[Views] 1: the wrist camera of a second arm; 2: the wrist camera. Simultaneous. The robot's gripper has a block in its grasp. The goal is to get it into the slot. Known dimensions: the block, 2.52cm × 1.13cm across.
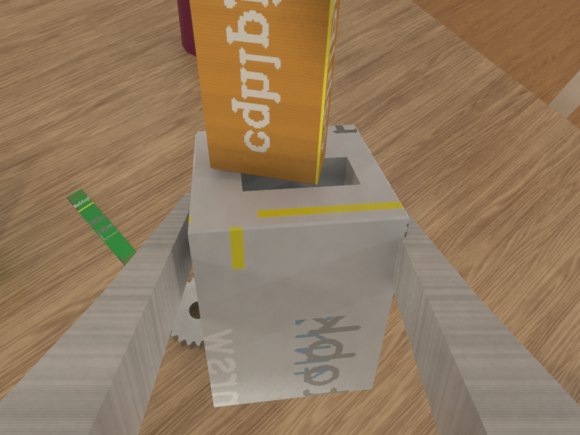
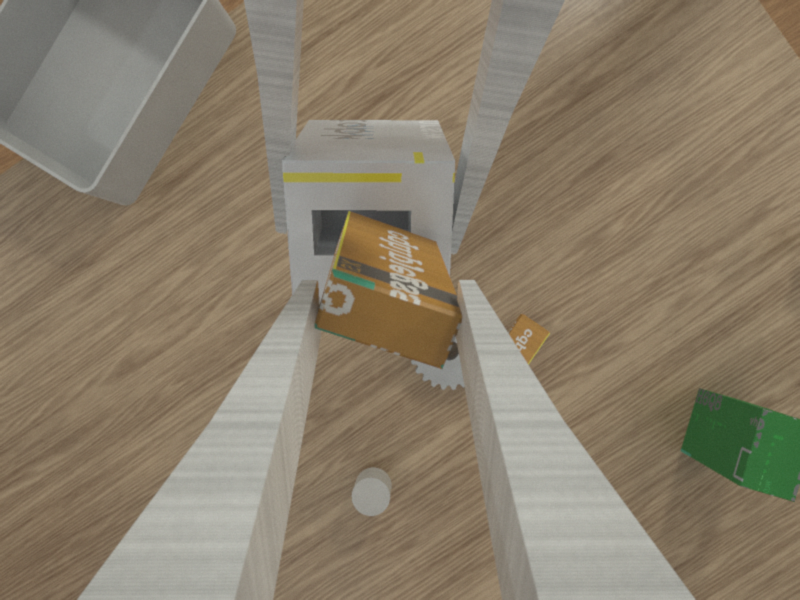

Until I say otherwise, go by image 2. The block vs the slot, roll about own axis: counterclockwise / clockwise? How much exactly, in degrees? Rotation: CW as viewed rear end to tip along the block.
20 degrees clockwise
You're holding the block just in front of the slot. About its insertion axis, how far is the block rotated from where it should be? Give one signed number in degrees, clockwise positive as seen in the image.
+20°
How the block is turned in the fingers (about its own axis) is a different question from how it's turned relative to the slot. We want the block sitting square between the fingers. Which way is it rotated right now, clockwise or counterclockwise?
Right now it's rotated clockwise, by 20°.
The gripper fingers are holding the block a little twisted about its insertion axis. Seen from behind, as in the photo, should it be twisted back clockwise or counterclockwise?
Counterclockwise
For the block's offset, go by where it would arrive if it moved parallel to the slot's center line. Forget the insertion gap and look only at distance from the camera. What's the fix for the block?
Move it toward the camera.
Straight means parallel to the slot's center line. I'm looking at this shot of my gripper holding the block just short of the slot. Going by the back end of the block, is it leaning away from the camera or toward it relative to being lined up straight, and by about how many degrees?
Toward the camera, 8°
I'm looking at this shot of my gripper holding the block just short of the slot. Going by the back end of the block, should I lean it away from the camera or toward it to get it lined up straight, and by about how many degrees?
Away from the camera, 8°
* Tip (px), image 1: (269,163)
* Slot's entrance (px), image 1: (298,173)
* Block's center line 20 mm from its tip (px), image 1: (268,86)
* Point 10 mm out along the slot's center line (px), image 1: (299,134)
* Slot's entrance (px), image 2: (361,233)
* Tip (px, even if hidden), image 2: (385,244)
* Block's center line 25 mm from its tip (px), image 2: (386,269)
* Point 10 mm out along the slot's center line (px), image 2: (360,246)
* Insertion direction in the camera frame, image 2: [-0.02, -0.44, 0.90]
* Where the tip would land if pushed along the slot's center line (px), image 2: (385,243)
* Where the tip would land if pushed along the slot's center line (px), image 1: (269,168)
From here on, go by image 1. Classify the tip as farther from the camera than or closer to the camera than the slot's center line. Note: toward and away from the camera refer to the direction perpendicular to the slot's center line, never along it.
Farther
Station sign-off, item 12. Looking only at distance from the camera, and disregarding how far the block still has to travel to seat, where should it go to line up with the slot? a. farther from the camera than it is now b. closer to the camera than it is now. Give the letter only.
b
